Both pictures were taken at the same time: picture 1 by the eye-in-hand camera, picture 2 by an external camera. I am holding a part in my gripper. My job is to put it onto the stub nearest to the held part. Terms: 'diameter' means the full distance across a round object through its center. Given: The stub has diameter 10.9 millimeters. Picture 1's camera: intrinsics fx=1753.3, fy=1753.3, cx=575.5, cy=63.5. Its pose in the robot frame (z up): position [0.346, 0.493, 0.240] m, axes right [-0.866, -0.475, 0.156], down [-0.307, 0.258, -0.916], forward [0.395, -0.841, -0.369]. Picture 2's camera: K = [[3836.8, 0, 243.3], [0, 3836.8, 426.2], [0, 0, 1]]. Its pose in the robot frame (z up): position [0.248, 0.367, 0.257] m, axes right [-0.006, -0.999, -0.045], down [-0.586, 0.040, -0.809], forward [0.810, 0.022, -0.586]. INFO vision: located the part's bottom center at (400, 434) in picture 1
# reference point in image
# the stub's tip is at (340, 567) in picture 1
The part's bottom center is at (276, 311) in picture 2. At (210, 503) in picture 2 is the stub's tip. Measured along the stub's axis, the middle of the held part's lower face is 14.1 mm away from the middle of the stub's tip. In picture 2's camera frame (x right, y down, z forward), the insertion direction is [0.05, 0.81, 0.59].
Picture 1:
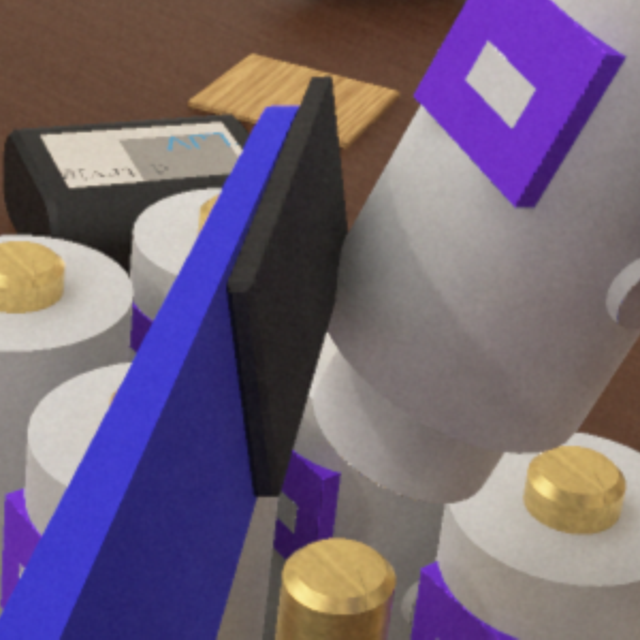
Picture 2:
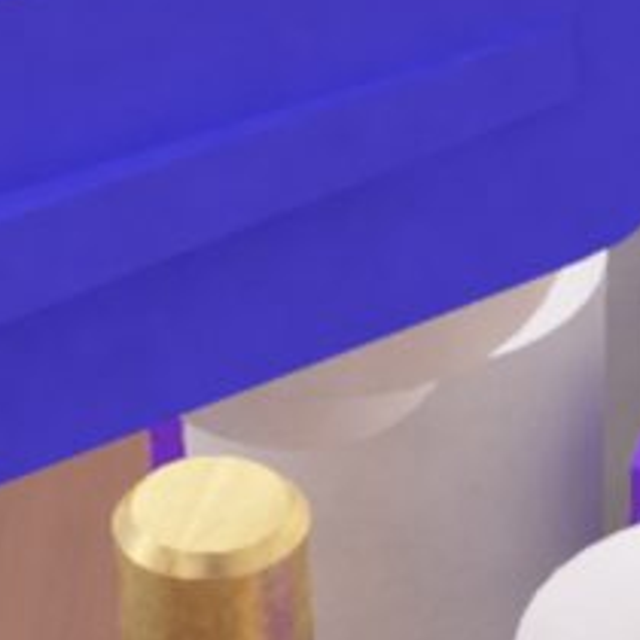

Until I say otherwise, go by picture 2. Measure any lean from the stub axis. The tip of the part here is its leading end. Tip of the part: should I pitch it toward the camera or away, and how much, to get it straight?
Toward, 18°
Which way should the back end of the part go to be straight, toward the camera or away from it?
Away from the camera, by 18°.
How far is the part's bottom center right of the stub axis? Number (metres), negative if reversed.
0.0042
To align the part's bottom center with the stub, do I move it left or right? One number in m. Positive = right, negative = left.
-0.0042
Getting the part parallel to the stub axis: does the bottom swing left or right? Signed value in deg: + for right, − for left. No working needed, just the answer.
9
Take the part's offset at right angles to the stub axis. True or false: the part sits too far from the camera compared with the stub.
False
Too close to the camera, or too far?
Too close.
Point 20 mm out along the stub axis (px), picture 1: (363, 392)
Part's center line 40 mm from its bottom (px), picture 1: (606, 97)
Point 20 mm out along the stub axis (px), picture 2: (190, 199)
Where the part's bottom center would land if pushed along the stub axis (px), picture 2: (287, 523)
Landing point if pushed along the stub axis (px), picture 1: (383, 554)
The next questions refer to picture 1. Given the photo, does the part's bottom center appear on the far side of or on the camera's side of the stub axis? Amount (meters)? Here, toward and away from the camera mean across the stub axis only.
Far side, 0.0026 m
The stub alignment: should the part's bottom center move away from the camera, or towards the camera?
Towards
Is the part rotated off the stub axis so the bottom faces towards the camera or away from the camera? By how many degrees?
Away, 1°
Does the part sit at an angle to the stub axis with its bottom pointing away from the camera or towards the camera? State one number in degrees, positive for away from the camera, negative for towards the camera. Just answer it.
1
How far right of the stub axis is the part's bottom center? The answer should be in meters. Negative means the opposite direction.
0.0039
